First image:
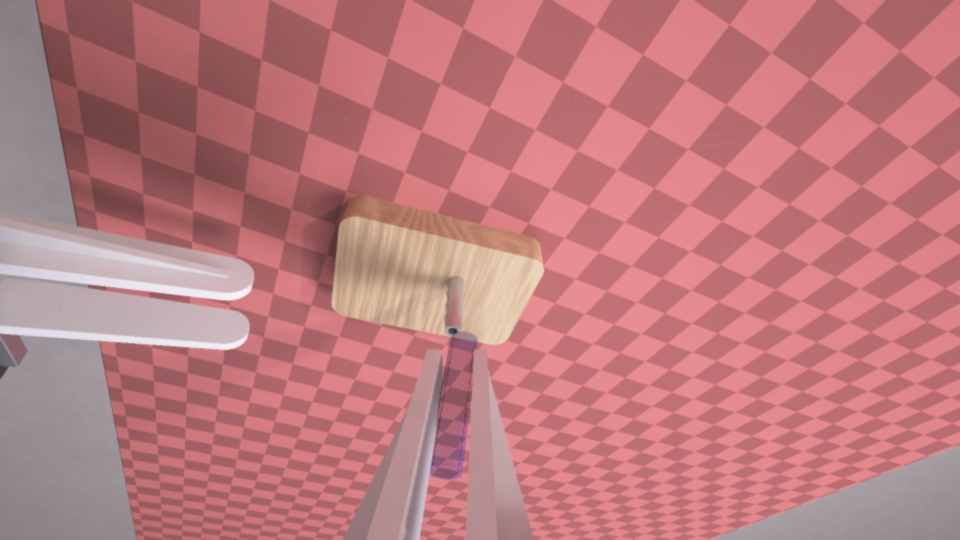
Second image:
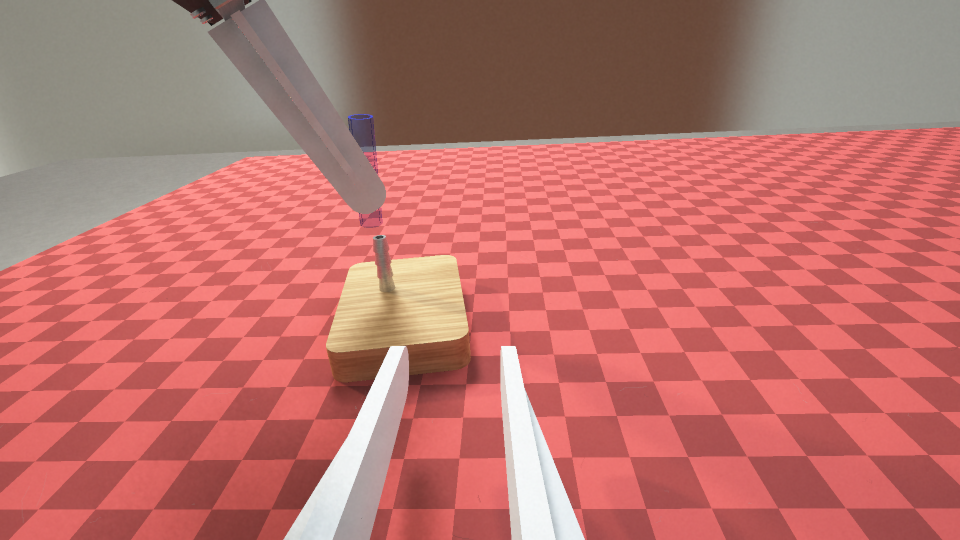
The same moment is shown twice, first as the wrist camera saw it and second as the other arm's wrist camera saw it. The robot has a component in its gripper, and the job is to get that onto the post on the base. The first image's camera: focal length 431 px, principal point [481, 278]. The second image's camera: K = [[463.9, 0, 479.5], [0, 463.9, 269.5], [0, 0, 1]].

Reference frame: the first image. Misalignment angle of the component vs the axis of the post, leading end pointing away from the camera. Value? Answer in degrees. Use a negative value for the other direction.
-3
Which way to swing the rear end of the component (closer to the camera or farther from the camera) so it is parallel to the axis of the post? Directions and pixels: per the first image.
Closer
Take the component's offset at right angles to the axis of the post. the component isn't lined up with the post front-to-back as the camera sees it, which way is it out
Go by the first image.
forward, toward the camera
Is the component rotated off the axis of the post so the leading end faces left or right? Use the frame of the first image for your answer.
Right
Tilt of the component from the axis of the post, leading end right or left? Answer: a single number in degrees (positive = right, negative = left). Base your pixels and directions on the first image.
5
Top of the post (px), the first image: [452, 331]
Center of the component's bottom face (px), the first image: [464, 339]
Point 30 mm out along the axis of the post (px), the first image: [448, 396]
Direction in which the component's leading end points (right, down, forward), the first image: [0.09, -0.71, 0.70]
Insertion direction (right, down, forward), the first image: [0.00, -0.68, 0.73]
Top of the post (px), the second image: [379, 237]
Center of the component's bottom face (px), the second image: [371, 223]
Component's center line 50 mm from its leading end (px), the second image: [360, 118]
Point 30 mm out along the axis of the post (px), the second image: [370, 176]
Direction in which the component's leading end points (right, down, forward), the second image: [-0.02, 0.87, 0.50]
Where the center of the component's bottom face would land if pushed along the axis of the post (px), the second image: [373, 234]
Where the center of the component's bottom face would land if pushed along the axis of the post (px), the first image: [464, 327]
